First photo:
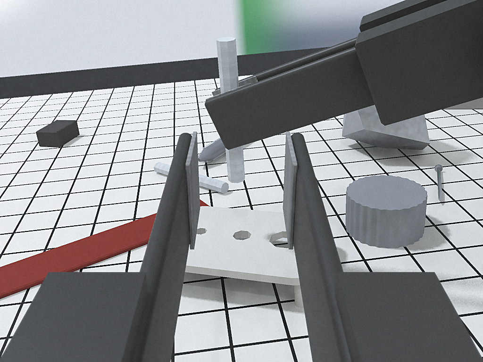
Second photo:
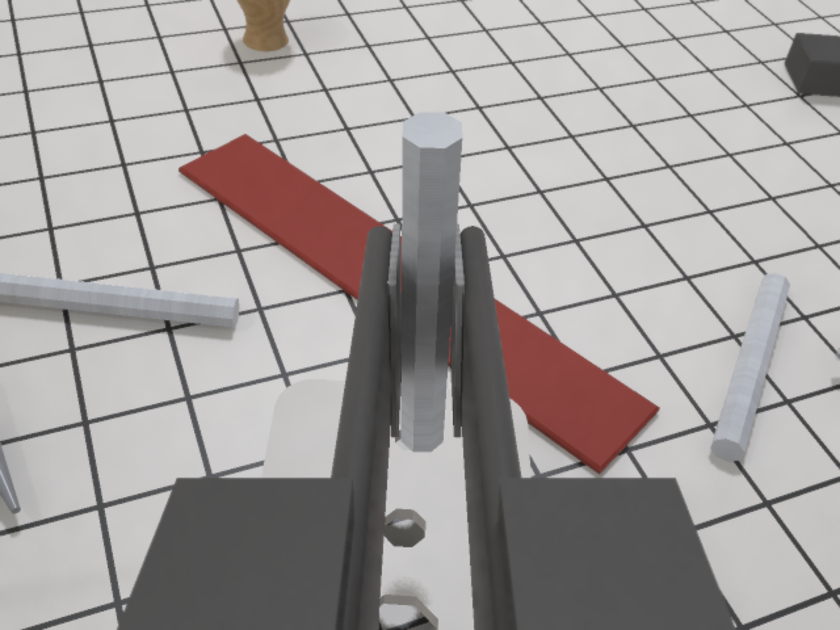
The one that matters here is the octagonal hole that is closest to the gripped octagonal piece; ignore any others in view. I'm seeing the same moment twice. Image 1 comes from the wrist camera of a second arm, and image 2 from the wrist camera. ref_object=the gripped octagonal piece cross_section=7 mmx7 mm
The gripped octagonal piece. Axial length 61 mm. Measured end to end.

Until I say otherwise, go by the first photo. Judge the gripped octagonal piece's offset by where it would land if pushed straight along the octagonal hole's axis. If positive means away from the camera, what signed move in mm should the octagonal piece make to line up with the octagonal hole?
-1.4 mm

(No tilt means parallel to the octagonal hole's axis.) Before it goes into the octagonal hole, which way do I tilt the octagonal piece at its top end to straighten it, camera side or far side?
Far side

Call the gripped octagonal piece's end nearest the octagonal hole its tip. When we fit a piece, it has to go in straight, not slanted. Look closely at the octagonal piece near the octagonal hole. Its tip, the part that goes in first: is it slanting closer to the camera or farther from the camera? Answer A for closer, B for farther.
B

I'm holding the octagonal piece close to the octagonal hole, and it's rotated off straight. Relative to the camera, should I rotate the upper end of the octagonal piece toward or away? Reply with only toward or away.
away
